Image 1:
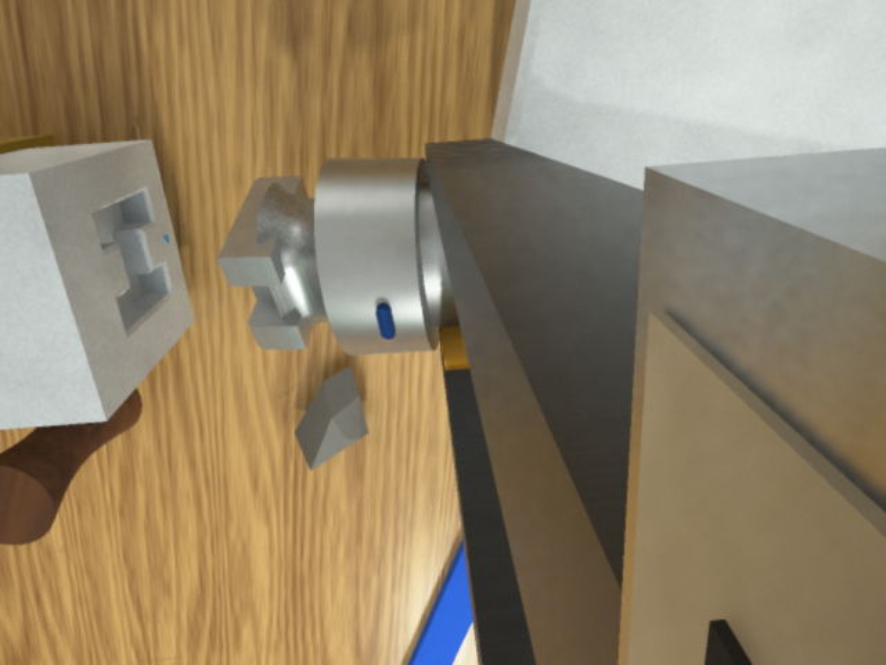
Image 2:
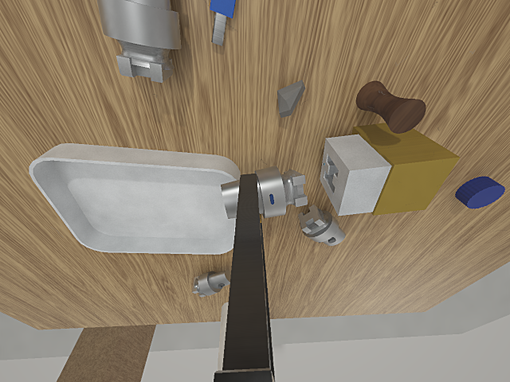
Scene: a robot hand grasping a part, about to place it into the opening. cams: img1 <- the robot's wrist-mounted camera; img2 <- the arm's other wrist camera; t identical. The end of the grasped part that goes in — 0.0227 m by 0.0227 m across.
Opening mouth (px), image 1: (137, 258)
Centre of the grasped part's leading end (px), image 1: (255, 264)
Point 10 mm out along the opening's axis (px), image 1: (187, 254)
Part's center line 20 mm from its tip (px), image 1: (360, 261)
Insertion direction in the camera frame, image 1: [-1.00, 0.08, -0.01]
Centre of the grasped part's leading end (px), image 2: (301, 186)
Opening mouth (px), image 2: (330, 174)
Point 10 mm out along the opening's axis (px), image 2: (318, 175)
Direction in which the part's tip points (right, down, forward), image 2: [0.98, -0.20, 0.09]
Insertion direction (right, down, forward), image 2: [0.99, -0.12, -0.02]
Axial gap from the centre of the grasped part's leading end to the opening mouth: 26 mm
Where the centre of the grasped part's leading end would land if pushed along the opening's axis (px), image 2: (335, 182)
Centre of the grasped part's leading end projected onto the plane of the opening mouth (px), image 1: (113, 274)

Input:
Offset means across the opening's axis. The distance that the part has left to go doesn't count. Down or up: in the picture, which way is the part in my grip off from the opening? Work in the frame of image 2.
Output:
down

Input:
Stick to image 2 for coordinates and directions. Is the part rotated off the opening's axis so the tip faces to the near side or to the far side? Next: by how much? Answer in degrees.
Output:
6.5° to the far side

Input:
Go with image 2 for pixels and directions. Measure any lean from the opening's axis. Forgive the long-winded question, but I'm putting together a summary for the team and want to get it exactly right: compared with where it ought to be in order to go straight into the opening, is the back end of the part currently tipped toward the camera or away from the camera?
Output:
Toward

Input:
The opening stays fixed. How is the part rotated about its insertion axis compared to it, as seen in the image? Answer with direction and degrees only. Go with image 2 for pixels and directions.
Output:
counterclockwise 24.2 degrees

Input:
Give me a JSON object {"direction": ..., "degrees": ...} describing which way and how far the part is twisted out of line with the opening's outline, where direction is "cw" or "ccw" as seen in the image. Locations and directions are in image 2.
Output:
{"direction": "ccw", "degrees": 24.2}

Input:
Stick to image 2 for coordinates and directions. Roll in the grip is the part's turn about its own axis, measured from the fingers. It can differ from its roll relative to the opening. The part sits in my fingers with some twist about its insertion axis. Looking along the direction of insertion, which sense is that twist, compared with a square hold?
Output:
Counterclockwise

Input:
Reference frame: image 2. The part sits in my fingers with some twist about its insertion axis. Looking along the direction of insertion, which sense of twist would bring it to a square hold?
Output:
Clockwise

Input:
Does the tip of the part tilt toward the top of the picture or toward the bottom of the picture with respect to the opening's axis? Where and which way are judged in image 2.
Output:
Up

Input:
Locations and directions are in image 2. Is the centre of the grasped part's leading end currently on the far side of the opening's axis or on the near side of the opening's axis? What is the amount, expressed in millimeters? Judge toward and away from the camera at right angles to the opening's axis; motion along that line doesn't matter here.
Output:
8 mm to the near side

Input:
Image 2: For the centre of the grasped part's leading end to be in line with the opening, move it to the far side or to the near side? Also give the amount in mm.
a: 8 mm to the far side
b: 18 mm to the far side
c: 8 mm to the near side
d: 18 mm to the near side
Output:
a

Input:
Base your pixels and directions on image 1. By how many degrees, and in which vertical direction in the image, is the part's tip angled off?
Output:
2.5° up

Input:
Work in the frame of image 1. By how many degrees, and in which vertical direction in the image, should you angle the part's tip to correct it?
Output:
2.5° down
